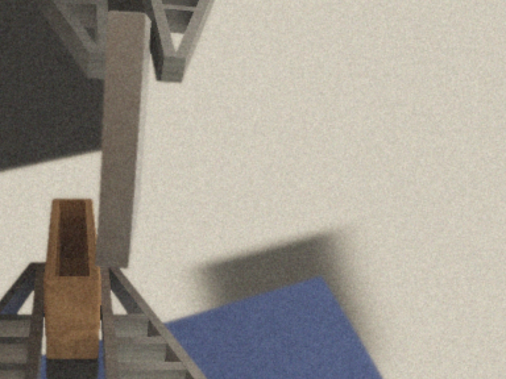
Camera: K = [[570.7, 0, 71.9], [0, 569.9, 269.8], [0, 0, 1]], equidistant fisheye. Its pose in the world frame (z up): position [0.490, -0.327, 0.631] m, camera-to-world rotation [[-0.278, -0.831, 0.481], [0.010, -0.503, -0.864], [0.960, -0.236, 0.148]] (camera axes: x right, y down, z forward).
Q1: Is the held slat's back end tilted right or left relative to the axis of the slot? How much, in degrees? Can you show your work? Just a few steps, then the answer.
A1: Leading end at (121, 227)
30 mm back along its center line: (131, 74)
If it were straight, that would be at (126, 75)
The difference has a component of 5.8 px right
At about 5.49 px/mm, that's 5.8 / 5.49 = 1.1 mm
Its back end leans asin(1.1 / 30) = 2° that way, so its leading end points left
So: 2 deg right
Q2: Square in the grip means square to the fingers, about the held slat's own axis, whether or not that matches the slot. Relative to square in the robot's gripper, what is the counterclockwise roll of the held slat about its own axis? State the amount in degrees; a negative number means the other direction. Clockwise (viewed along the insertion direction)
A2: -9
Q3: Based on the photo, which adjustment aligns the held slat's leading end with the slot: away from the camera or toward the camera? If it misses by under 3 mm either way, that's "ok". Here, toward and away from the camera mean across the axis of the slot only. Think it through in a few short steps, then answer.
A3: Leading end at (121, 227), slot at (72, 232)
Gap along the axis ≈ 5.9 mm
Pushed straight in, it lands at (120, 254)
Its miss has a component of 21.7 px toward the camera
Scale that way ≈ 1.93 px/mm
Offset = 21.7 / 1.93 = 11.2 mm
So: away
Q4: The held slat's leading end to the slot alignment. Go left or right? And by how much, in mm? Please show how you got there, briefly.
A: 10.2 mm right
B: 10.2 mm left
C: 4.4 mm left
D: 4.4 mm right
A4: Leading end at (121, 227), slot at (72, 232)
Gap along the axis ≈ 5.9 mm
Pushed straight in, it lands at (120, 254)
Its miss has a component of 48.4 px right
Scale that way ≈ 4.76 px/mm
Offset = 48.4 / 4.76 = 10.2 mm
So: B
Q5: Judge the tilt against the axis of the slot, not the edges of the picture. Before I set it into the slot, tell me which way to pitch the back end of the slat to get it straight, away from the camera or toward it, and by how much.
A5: Toward the camera by 3°
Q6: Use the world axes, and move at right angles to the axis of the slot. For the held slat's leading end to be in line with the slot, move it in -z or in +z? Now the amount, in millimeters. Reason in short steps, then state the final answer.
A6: Move right ≈ -10.2 mm, along [-0.31, 0.03, 0.95]
Move away from the camera ≈ 11.3 mm, along [0.79, -0.55, 0.28]
z: -10.2 × 0.95 + 11.3 × 0.28 = -6.5 mm
So: 6.5 mm -z
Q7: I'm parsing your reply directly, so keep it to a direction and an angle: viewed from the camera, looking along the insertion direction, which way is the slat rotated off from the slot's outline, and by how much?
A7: clockwise 9°
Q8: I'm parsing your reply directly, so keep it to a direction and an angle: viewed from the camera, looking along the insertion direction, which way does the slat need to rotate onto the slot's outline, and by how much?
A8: counterclockwise 9°
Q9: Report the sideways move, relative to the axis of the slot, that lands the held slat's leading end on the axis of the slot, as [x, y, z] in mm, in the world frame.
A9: [12.1, -6.5, -6.5]
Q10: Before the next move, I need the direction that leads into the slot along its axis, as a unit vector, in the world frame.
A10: [-0.53, -0.84, -0.14]
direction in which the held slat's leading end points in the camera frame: [-0.04, 0.92, 0.40]
